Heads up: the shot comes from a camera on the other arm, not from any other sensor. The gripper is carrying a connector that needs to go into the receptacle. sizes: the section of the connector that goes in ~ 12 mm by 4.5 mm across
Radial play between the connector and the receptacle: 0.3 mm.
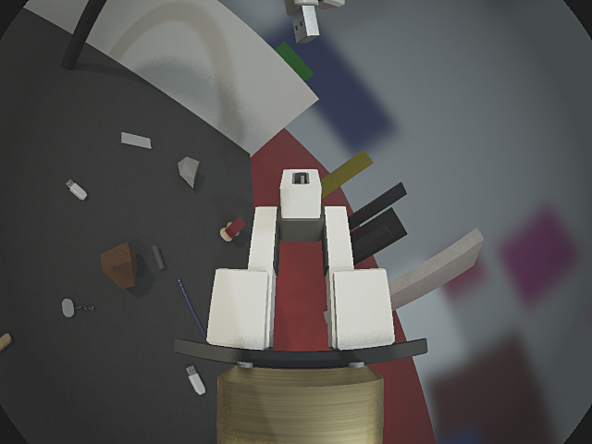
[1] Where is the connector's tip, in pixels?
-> (307, 39)

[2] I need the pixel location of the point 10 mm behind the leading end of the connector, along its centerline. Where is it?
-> (303, 15)

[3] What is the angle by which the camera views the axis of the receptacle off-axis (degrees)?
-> 69

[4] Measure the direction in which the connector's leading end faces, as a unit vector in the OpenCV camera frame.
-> [0.15, 0.80, 0.58]

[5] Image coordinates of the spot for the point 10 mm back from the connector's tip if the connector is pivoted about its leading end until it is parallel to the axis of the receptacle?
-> (307, 15)

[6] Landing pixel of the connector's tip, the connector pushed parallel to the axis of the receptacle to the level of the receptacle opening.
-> (307, 184)

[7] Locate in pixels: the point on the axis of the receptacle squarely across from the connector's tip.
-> (299, 44)

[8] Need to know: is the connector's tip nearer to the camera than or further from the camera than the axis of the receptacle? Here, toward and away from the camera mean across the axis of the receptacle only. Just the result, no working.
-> nearer

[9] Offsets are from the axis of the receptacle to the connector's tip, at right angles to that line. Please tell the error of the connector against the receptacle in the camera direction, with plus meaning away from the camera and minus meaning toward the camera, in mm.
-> -6.9 mm

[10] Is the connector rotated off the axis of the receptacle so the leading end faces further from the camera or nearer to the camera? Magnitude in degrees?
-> 4° further

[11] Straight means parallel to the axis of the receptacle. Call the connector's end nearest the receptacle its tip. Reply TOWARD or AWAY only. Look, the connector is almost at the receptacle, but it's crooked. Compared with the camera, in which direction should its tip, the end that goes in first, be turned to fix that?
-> TOWARD

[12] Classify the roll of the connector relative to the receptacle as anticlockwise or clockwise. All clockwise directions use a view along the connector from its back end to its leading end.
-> anticlockwise

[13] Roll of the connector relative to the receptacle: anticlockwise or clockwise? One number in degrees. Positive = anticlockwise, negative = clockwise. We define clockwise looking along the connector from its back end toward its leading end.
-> 17

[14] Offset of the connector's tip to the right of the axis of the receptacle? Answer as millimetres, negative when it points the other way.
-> 3.0

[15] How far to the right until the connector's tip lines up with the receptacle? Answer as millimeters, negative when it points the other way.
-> -3.0

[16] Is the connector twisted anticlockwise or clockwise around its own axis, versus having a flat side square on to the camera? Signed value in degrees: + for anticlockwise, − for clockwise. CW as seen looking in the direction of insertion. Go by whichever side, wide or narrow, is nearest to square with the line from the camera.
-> 21

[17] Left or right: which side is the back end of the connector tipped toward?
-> Left

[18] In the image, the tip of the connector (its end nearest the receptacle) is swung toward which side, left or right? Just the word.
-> right
